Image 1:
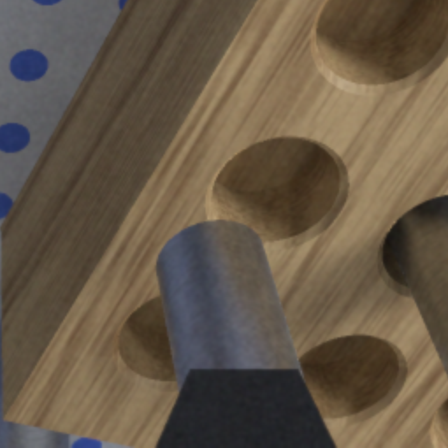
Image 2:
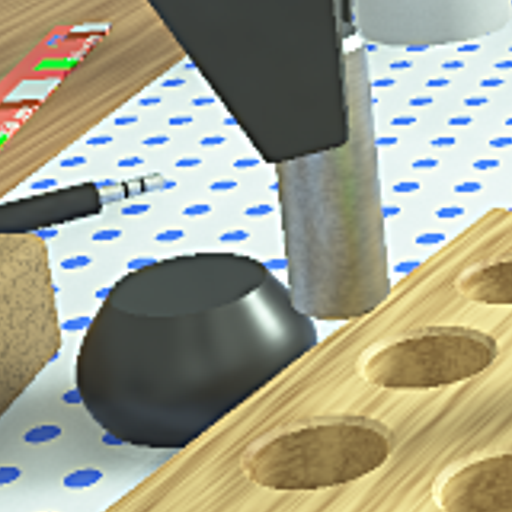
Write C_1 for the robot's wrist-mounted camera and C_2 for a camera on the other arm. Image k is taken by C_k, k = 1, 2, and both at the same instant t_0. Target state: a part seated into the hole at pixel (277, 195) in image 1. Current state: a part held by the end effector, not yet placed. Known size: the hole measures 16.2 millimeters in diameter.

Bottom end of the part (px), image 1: (208, 254)
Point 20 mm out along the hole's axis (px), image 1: (319, 319)
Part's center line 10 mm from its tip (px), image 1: (225, 323)
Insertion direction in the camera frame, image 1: [-0.18, -0.45, 0.87]
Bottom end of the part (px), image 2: (341, 302)
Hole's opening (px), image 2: (427, 356)
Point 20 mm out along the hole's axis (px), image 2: (412, 212)
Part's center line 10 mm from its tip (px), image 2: (333, 230)
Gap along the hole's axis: 9 mm
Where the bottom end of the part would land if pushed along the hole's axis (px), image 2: (348, 363)
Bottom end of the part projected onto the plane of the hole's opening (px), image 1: (196, 204)

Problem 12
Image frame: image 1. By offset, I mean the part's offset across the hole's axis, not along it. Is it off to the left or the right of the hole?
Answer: left

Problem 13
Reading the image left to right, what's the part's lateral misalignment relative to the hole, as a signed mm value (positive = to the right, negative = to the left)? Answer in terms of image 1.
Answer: -10 mm

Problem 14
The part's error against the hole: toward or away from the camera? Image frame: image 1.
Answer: Toward

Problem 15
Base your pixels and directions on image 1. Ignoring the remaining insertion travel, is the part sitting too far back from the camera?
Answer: No.

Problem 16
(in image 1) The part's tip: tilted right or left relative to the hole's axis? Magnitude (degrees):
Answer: 0 degrees

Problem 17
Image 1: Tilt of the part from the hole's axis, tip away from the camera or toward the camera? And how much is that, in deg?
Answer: Toward, 2 degrees
